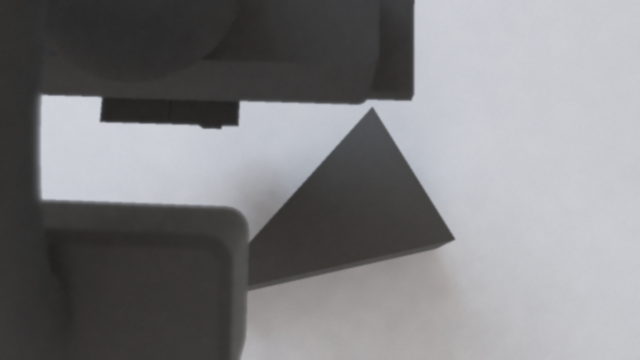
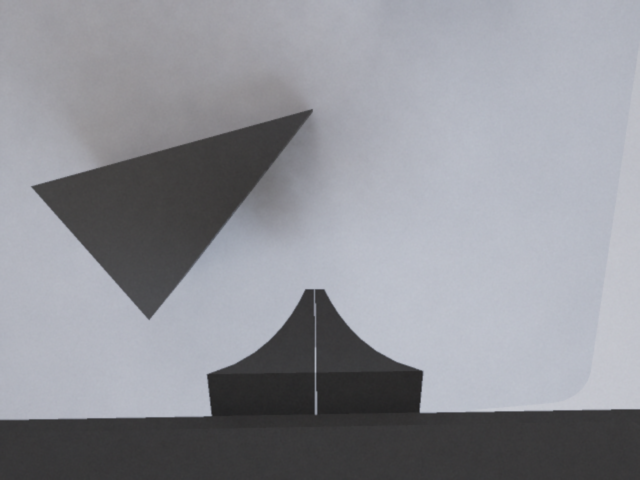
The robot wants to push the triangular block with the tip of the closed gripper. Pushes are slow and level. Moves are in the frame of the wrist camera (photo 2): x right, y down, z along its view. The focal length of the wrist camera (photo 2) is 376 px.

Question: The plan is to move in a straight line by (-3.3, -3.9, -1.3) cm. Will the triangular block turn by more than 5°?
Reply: Yes

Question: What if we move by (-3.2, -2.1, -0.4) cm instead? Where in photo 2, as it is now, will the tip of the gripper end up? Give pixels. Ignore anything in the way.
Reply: (211, 233)

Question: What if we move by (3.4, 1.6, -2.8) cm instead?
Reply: (449, 382)

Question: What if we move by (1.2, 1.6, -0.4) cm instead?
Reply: (352, 352)

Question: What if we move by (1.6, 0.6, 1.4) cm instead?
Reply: (360, 308)
